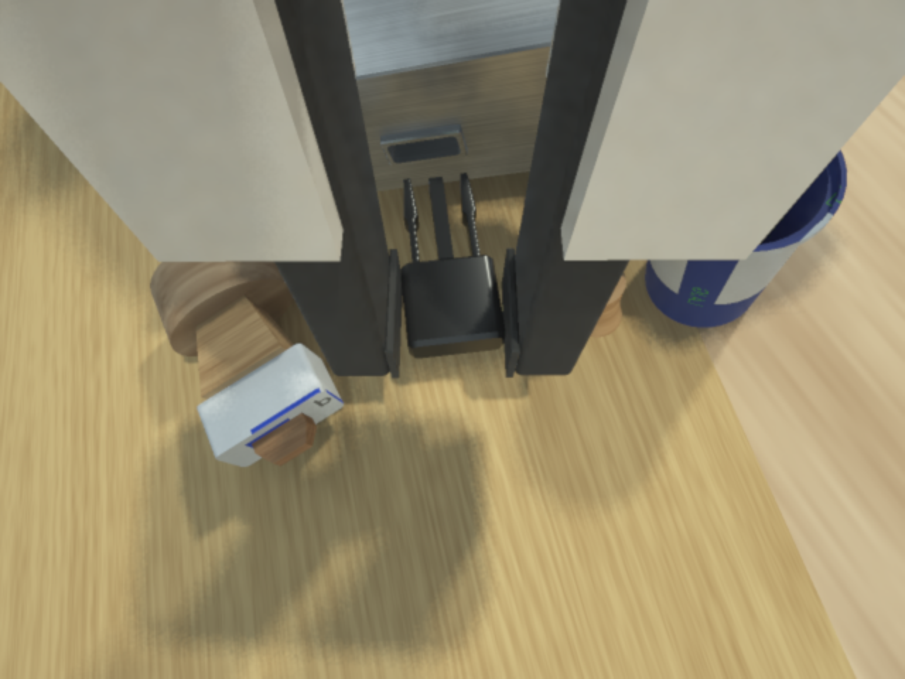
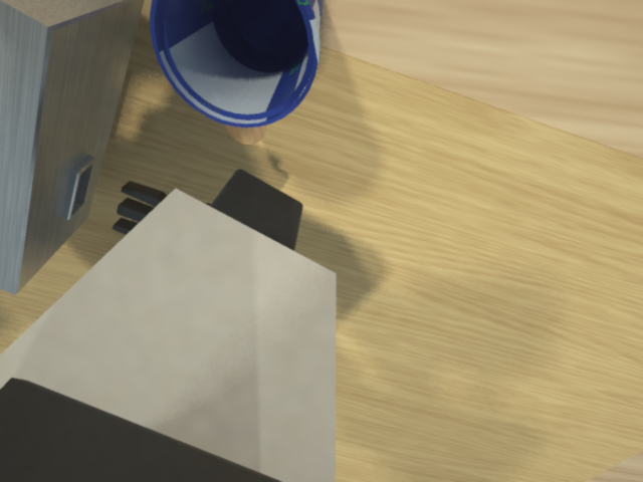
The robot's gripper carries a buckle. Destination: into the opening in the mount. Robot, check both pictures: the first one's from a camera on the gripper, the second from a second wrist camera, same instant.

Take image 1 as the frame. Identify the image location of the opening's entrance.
(424, 150)
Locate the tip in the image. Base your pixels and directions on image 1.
(435, 183)
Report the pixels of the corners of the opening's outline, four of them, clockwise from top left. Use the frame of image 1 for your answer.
(385, 146), (456, 135), (461, 154), (394, 164)
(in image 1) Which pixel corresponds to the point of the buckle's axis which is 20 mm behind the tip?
(445, 254)
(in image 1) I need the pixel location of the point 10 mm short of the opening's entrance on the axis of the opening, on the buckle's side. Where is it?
(423, 182)
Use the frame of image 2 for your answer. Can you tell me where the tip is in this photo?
(120, 205)
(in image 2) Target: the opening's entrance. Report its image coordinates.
(82, 189)
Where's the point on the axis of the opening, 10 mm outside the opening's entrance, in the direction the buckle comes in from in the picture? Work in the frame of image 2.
(113, 204)
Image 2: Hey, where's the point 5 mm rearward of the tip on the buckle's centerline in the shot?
(137, 211)
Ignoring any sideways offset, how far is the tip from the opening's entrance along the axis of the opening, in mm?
13 mm
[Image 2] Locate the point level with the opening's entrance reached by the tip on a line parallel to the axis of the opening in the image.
(79, 185)
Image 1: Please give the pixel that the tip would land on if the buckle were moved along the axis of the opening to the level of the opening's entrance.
(436, 141)
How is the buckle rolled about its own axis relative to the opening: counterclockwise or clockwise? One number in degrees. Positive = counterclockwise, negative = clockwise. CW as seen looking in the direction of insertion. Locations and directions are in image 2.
-12
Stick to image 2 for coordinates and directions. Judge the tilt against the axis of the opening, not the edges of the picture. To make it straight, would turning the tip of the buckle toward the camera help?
Yes
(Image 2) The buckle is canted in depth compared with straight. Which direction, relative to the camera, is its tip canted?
Away from the camera
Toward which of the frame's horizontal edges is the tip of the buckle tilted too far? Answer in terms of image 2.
Toward the bottom edge
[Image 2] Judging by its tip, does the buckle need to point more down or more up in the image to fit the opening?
up
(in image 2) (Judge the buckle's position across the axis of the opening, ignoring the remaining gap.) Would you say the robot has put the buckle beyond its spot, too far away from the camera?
No
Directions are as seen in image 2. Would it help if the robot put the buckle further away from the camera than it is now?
Yes
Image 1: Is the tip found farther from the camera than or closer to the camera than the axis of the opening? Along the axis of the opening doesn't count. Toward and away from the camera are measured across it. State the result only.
closer
